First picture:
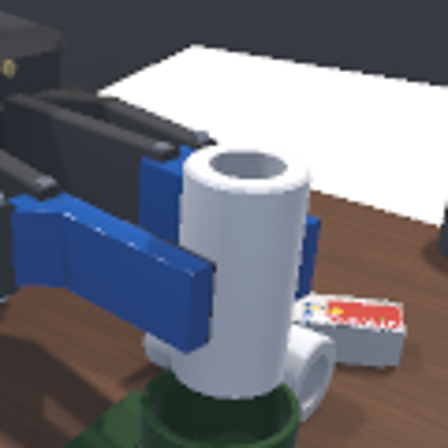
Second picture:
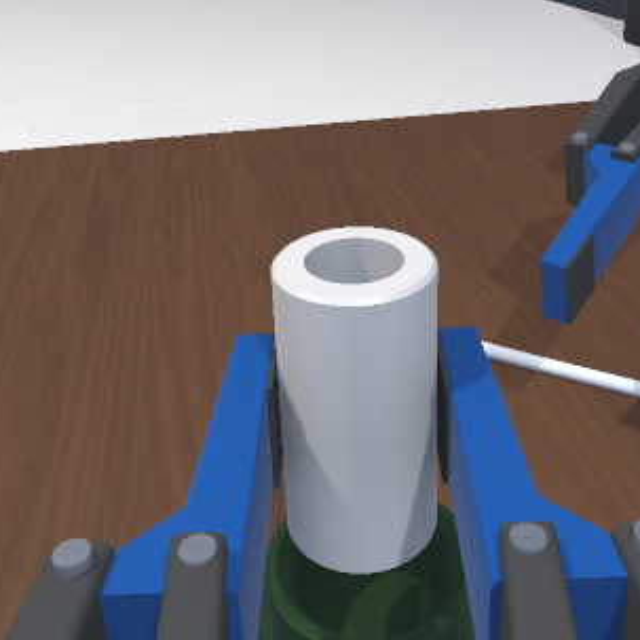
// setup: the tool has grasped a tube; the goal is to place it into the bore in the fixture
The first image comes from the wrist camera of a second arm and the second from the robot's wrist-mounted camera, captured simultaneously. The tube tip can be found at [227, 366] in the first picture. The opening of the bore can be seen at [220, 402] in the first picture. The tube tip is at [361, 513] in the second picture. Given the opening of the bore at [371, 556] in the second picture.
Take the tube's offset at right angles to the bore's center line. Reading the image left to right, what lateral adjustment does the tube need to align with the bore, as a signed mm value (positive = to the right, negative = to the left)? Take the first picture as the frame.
-1.0 mm

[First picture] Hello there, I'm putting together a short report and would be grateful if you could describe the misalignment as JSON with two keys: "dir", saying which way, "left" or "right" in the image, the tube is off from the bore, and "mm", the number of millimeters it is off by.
{"dir": "right", "mm": 1.0}

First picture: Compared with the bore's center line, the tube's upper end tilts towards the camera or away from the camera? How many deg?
0 degrees

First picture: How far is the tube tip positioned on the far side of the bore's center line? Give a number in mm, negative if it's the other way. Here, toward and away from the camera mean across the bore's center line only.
1.2

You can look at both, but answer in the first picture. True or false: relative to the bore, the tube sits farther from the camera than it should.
True
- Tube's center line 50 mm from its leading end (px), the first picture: [246, 175]
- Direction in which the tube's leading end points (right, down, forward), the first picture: [-0.01, 0.83, 0.56]
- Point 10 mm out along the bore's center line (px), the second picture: [370, 514]
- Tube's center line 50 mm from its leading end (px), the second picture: [354, 273]
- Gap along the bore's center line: 10.3 mm
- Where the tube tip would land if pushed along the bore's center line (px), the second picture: [363, 557]
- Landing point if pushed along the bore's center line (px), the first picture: [224, 400]
